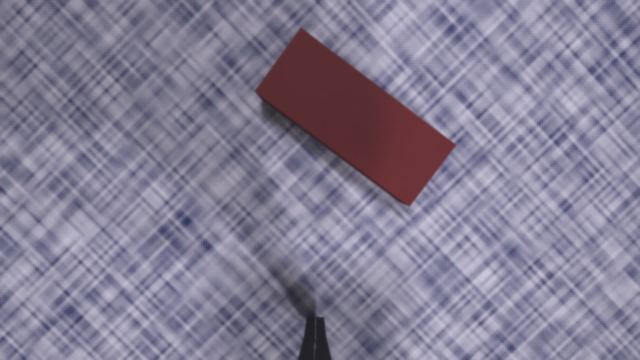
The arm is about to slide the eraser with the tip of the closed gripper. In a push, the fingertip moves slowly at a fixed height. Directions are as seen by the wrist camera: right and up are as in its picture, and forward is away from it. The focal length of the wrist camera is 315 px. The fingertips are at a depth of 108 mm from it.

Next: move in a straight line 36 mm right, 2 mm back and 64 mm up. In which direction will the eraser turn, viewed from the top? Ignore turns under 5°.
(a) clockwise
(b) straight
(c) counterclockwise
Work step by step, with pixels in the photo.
The push goes from (315, 325) to (423, 138).
In the photo, it goes mostly up.
The center of mass is at (353, 121).
The push's line passes right of the center of mass.
Pushing up, right of the center of mass, turns it counterclockwise.
Answer: c
